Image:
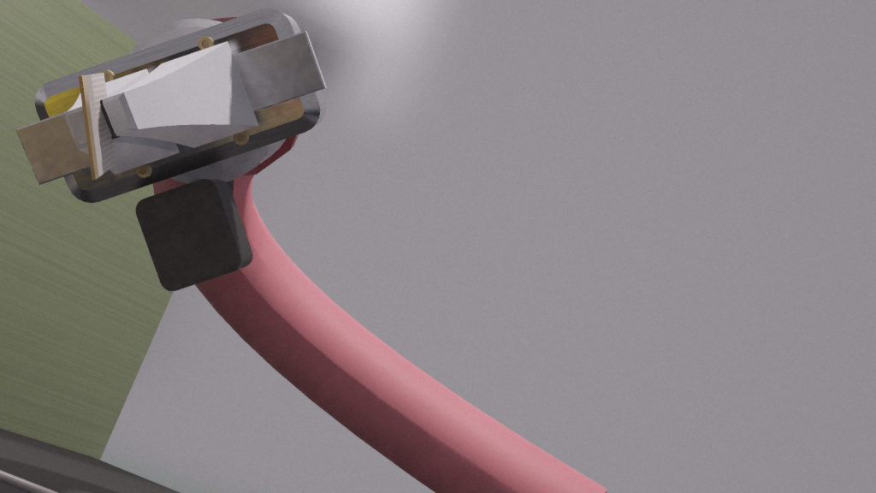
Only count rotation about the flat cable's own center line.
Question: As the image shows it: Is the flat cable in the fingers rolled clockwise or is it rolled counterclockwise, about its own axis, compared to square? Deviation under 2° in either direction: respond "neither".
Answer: clockwise
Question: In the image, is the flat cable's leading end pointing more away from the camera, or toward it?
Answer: toward
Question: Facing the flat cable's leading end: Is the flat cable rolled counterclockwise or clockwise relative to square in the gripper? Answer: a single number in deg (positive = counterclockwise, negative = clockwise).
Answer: -16
